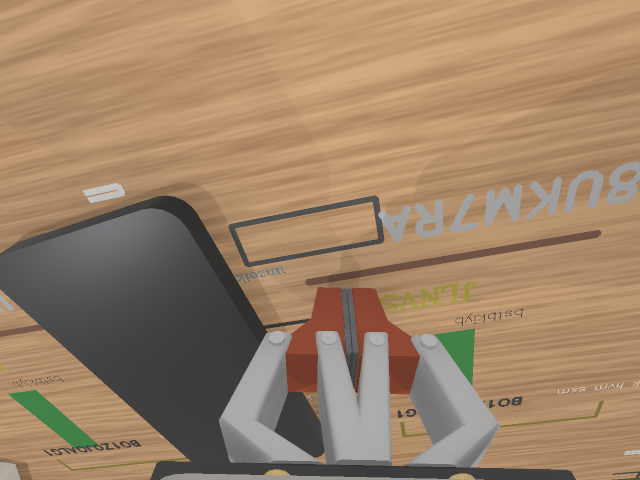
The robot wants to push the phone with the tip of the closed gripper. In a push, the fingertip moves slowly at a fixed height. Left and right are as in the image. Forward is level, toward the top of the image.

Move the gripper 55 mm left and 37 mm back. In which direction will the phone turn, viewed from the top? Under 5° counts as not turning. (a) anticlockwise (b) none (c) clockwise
b
